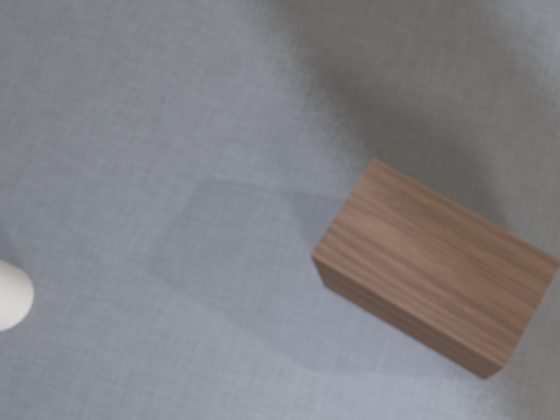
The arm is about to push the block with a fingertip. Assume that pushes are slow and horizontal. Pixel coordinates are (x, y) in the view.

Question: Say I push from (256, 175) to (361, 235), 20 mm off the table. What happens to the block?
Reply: It slides along with almost no turn.
